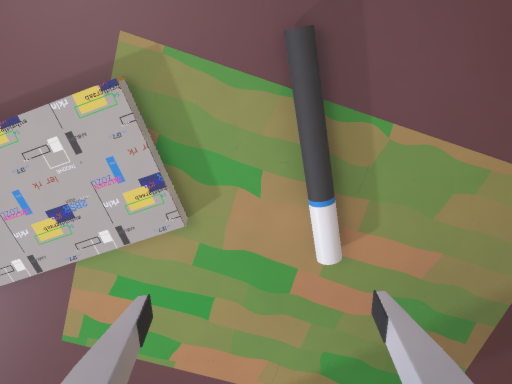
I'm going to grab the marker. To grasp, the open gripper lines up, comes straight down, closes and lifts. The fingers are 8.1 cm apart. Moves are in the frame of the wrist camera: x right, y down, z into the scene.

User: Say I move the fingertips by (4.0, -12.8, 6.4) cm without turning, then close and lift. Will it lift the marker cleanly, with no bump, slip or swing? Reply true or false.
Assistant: true

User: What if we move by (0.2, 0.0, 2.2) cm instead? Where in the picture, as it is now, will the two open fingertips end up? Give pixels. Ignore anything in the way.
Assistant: (170, 290) and (362, 287)

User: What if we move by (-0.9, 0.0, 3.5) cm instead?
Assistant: (151, 283) and (329, 280)

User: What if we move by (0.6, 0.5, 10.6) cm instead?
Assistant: (205, 265) and (332, 262)

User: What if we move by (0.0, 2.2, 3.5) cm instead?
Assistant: (172, 332) and (350, 329)

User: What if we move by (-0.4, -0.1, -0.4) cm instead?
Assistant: (138, 305) and (365, 301)

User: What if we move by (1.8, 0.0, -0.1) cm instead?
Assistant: (200, 306) and (422, 301)

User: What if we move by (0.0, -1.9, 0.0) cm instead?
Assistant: (151, 254) and (372, 250)

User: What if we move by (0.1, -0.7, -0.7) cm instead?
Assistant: (149, 291) and (381, 287)
